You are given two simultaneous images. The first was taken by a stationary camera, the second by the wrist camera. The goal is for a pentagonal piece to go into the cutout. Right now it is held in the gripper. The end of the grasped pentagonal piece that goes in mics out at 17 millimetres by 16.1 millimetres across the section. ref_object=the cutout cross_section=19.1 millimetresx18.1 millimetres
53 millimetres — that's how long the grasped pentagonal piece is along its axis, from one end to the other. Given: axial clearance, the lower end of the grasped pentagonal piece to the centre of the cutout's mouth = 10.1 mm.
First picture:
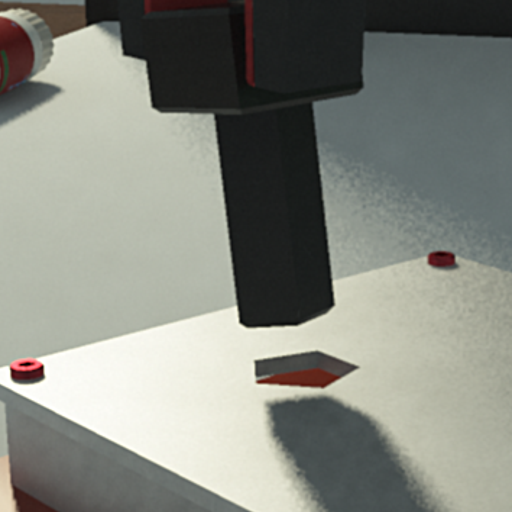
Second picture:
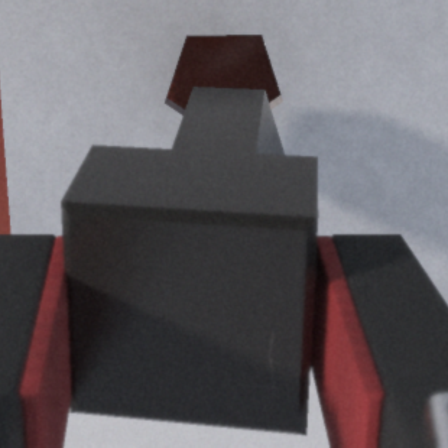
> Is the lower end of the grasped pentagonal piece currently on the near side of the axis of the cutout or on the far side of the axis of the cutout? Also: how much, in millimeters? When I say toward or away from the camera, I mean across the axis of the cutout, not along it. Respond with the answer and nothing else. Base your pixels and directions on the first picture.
2.6 mm to the near side

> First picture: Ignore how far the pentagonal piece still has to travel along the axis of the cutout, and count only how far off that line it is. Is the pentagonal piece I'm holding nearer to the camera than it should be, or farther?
It's nearer than it should be.

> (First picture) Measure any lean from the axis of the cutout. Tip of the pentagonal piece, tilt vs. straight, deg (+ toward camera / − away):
6°

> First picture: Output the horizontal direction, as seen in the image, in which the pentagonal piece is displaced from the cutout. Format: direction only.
left

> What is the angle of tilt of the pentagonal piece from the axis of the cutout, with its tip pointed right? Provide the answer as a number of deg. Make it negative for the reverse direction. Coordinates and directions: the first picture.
+5

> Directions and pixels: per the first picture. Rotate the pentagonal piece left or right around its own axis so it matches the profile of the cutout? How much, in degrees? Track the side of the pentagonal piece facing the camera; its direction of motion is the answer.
1 deg right
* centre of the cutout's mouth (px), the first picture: (302,369)
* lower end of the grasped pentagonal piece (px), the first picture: (283,318)
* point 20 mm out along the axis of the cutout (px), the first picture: (299,257)
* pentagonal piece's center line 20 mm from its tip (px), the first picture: (269,201)
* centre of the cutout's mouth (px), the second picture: (223,84)
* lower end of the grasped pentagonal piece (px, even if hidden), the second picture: (228,131)
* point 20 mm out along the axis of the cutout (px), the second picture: (231,130)
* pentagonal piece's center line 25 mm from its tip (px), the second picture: (212,204)
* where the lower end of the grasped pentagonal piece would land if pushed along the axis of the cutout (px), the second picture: (225,107)
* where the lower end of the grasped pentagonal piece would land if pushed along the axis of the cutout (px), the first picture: (284,375)

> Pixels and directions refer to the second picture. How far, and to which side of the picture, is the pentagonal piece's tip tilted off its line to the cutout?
8° to the right

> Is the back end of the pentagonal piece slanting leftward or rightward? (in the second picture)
It slants leftward.
